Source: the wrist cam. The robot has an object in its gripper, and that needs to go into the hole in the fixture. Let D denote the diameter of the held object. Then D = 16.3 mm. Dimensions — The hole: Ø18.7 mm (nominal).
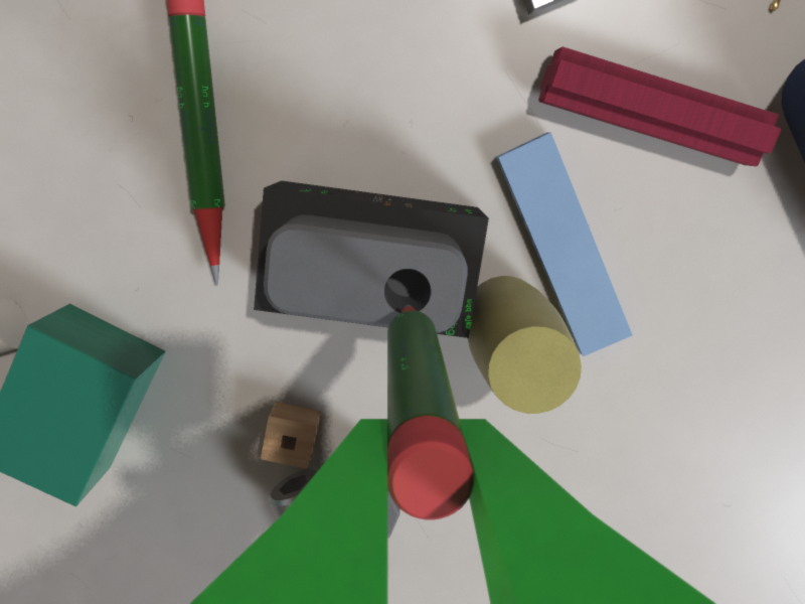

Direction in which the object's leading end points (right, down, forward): [-0.01, -0.24, 0.97]
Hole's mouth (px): [407, 291]
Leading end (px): [408, 306]

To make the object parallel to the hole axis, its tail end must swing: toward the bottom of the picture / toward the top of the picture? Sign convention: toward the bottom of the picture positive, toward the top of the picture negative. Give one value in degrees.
1
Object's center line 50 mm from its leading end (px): [413, 344]
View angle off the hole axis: 14°

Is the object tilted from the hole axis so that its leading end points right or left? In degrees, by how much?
Left, 1°

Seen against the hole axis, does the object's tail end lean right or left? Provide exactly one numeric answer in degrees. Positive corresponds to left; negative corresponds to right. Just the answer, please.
-1

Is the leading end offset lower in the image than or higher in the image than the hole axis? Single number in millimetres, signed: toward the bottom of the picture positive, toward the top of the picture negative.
4

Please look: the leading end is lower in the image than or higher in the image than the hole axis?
Lower
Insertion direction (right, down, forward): [0.01, -0.25, 0.97]
